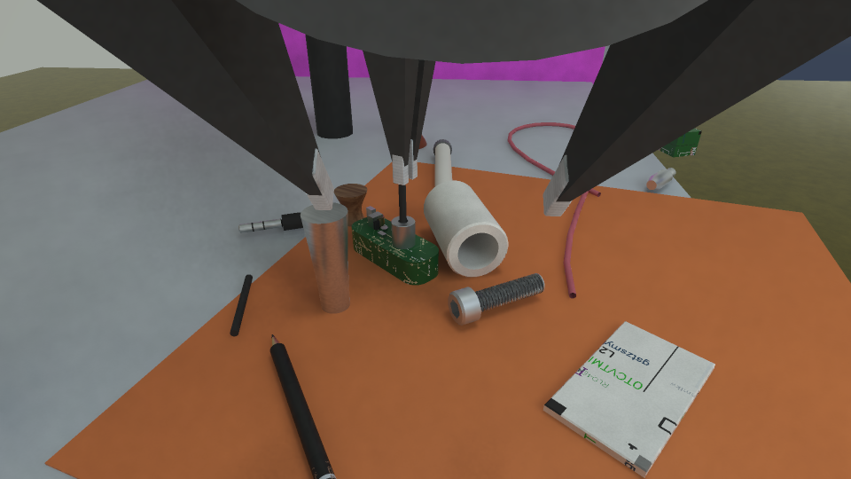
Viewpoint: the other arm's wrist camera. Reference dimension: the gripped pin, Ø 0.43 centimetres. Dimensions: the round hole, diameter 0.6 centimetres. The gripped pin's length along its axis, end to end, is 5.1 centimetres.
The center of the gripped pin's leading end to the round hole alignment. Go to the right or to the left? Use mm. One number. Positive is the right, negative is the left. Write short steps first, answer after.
Tip at [403, 221], round hole at [403, 220]
Gap along the axis ≈ 0.1 mm
Pushed straight in, it lands at [403, 221]
Its miss has a component of 0.0 px to the right
Scale that way ≈ 1.64 px/mm
Offset = 0.0 / 1.64 = 0.0 mm
Answer: 0.0

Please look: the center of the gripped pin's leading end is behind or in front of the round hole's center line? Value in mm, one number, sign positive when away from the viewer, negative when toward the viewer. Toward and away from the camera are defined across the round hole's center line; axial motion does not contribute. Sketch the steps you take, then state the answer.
Tip at [403, 221], round hole at [403, 220]
Gap along the axis ≈ 0.1 mm
Pushed straight in, it lands at [403, 221]
Its miss has a component of 0.5 px toward the viewer
Scale that way ≈ 0.78 px/mm
Offset = 0.5 / 0.78 = 0.6 mm
Answer: -0.6

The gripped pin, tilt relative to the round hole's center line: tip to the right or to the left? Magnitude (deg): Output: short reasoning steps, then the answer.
Tip at [403, 221]
20 mm back along its center line: [402, 191]
If it were straight, that would be at [402, 191]
The difference has a component of 0.0 px to the left
At about 1.7 px/mm, that's 0.0 / 1.7 = 0.0 mm
Its back end leans asin(0.0 / 20) = 0° that way
Answer: 0°

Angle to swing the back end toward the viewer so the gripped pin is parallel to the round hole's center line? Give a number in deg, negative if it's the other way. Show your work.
If it were straight, the gripped pin would be seen about 62° from end-on
It's seen about 62° from end-on
Its back end leans 62 - 62 = 0°
Answer: 0
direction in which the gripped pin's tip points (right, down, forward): [0.00, 0.86, 0.51]
